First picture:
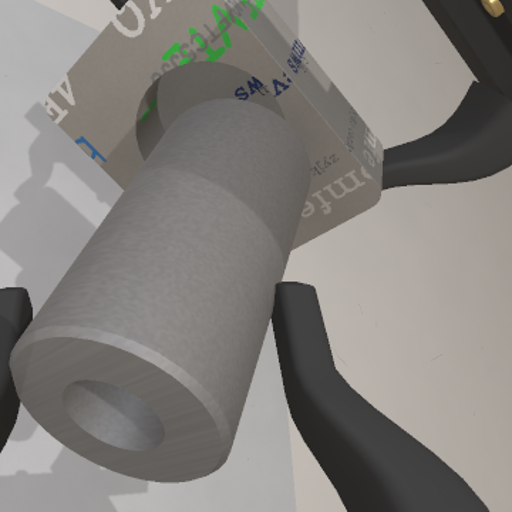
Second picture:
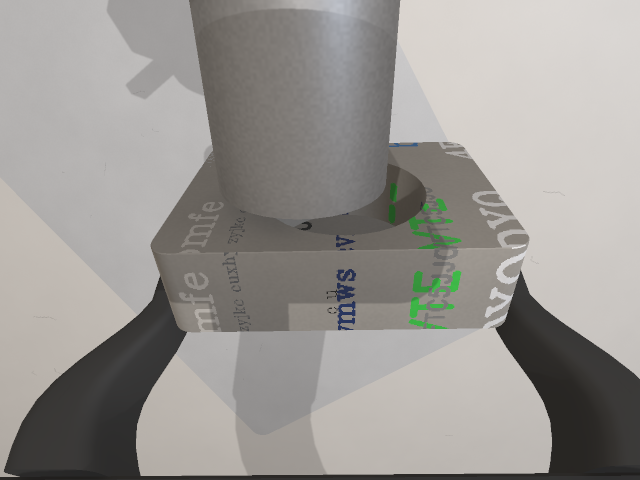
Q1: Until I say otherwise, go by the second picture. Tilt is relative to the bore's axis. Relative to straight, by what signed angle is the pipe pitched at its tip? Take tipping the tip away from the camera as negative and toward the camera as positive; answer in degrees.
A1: +2°

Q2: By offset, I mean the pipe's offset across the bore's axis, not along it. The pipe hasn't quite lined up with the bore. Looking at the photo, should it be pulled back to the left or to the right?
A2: It should be pulled back to the right.

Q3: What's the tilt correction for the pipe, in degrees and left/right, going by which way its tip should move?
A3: 2° right
